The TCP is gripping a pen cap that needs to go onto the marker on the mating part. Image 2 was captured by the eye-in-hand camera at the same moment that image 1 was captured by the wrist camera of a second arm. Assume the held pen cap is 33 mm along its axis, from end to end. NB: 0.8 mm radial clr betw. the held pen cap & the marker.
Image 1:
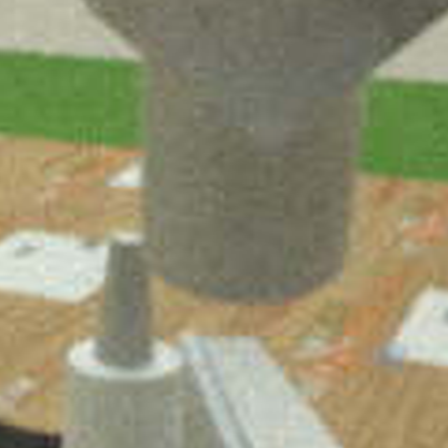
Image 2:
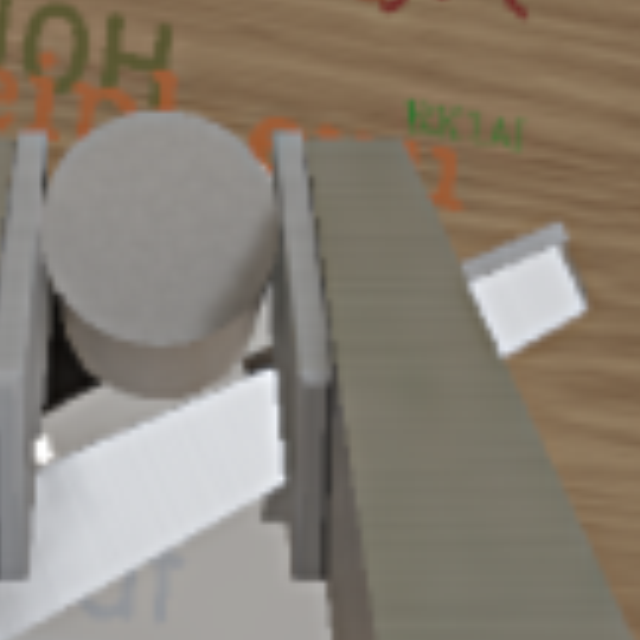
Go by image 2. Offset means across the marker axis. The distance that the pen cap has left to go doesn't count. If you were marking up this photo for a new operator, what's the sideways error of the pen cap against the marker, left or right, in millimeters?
Left, 8.8 mm
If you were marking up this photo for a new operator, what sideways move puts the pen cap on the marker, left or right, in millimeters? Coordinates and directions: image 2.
Right, 8.8 mm
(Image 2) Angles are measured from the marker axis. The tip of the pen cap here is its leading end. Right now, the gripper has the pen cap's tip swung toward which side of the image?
Right
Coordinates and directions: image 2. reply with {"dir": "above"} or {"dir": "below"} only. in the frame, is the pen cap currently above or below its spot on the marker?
{"dir": "below"}
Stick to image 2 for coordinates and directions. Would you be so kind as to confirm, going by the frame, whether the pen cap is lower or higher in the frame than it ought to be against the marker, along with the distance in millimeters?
Lower, 11.1 mm
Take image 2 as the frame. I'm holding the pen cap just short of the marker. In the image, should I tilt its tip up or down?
Down
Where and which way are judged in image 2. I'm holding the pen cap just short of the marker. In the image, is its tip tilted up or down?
Up
